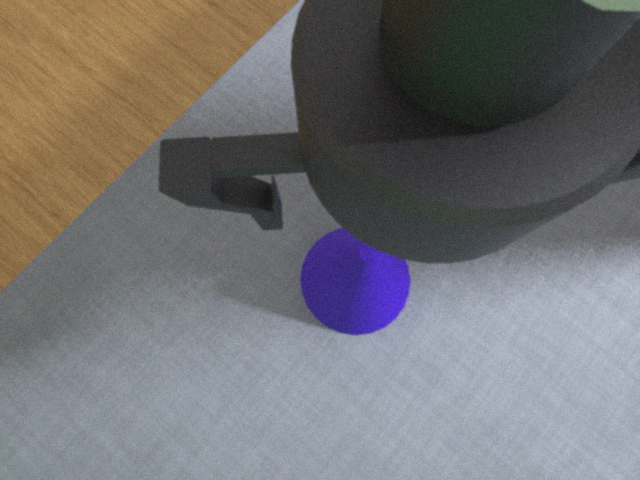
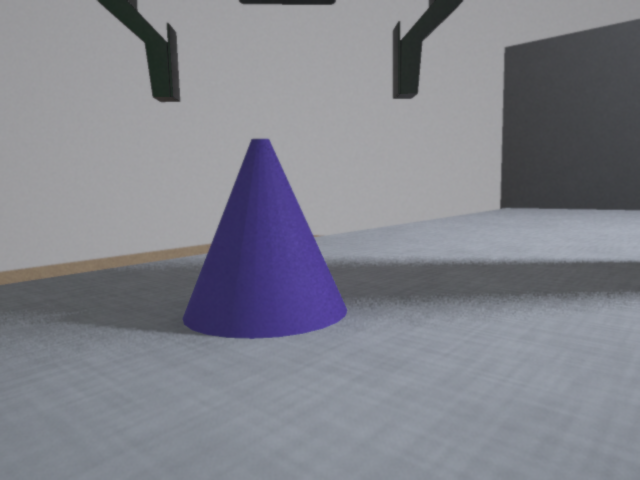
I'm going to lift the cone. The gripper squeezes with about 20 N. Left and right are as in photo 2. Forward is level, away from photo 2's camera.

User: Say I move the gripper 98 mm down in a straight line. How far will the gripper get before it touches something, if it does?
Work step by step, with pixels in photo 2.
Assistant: Path of the gripper's tip: [287, 98] to [293, 306]
Height above the table: 96 mm to -2 mm
After 80 mm, the body of the gripper hits the cone at [261, 140].
Answer: About 80 mm
